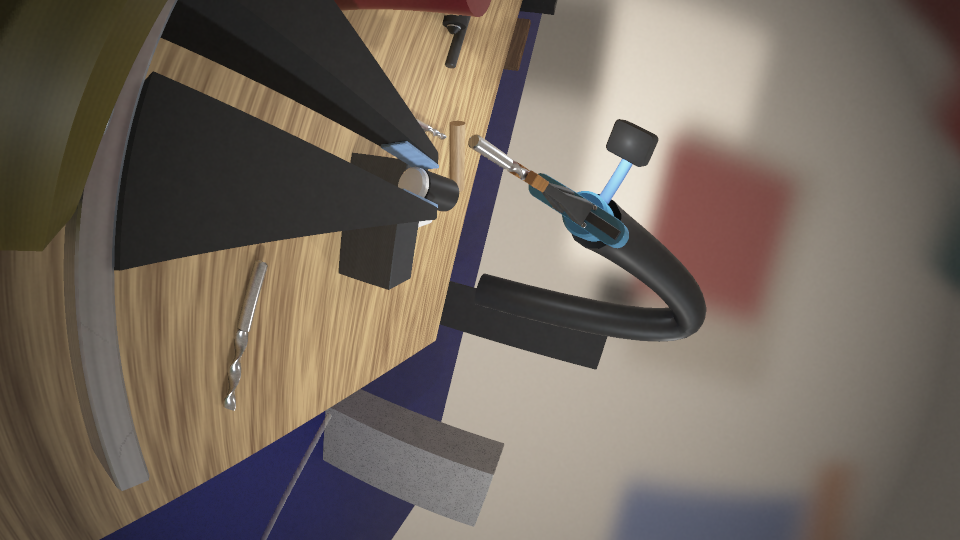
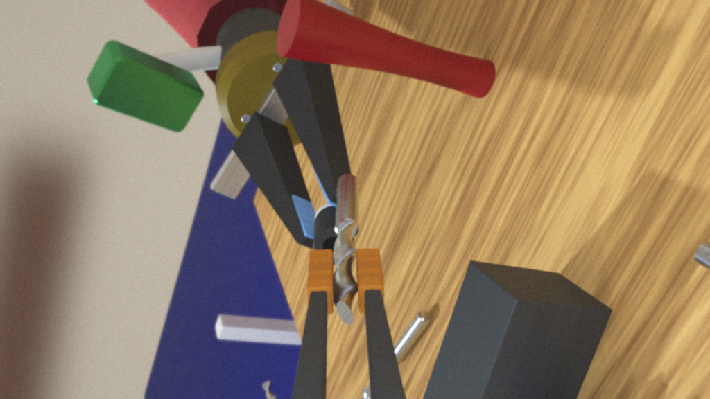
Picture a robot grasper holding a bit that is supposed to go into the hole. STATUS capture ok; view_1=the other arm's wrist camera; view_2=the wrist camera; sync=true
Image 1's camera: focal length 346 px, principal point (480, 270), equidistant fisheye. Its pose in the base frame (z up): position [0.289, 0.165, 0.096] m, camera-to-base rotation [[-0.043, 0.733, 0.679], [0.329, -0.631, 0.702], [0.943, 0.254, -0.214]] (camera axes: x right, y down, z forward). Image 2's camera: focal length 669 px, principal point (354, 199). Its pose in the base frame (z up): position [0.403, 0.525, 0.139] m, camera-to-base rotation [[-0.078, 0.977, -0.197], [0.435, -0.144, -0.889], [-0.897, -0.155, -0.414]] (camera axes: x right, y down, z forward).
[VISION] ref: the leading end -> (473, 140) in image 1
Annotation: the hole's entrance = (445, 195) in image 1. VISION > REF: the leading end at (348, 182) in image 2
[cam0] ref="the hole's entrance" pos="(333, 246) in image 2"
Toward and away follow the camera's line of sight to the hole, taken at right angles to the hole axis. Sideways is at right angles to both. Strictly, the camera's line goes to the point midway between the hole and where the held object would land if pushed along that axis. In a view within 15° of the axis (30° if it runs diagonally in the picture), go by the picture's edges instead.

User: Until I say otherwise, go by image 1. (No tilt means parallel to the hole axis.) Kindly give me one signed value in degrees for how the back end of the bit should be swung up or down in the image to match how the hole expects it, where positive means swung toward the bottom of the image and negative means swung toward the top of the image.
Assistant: -2°

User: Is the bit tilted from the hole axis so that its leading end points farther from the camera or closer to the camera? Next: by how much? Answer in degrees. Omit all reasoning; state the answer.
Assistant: farther, 1°

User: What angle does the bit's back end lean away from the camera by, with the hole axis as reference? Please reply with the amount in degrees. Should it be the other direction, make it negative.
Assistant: -1

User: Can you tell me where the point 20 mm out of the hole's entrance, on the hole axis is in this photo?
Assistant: (468, 202)

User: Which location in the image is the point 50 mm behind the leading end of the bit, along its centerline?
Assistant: (517, 170)

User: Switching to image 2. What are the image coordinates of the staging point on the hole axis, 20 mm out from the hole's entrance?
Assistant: (333, 272)

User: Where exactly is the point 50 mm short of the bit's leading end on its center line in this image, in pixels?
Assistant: (346, 251)

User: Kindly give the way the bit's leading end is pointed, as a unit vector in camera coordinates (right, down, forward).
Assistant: [0.00, -0.42, 0.91]

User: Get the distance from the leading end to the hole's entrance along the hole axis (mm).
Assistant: 5.8 mm

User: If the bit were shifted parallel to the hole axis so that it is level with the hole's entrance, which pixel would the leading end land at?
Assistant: (347, 176)

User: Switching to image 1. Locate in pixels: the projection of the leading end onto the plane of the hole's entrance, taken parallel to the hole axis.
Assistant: (467, 137)
